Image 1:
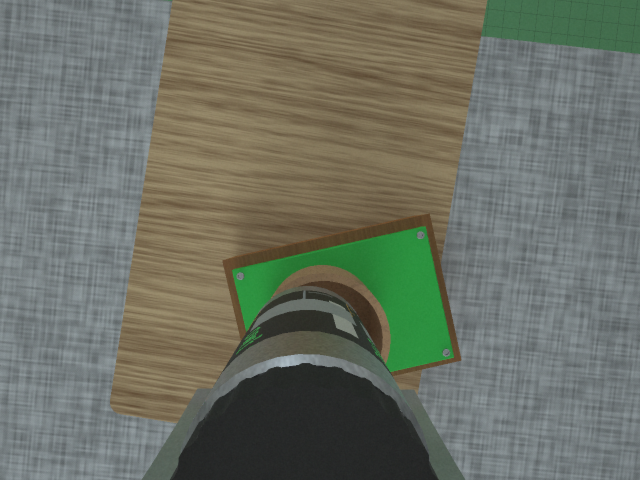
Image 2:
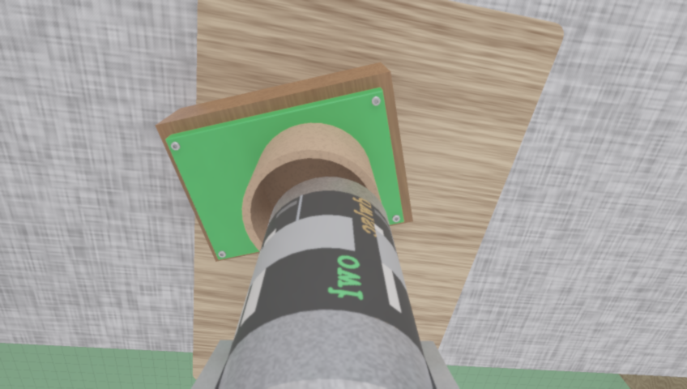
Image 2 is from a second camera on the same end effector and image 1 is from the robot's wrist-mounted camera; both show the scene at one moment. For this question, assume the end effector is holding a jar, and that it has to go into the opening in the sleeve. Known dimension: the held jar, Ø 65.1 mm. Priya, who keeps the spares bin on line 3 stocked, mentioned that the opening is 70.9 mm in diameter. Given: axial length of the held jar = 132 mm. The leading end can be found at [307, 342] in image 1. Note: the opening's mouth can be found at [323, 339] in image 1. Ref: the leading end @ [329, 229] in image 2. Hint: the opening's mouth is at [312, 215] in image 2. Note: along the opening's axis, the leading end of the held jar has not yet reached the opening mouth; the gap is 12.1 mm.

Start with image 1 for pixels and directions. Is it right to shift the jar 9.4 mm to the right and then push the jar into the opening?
Yes. It's already straight, so go ahead.

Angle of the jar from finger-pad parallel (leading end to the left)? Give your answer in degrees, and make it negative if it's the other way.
0
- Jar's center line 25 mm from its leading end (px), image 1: [307, 357]
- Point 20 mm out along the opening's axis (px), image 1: [324, 350]
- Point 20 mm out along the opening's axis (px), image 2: [311, 234]
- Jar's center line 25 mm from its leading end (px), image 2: [328, 256]
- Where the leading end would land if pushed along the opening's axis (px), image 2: [329, 218]
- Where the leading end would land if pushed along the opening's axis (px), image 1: [307, 336]

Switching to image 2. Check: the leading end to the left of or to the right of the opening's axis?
Right

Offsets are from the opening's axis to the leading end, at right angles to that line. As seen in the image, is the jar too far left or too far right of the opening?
Too far right
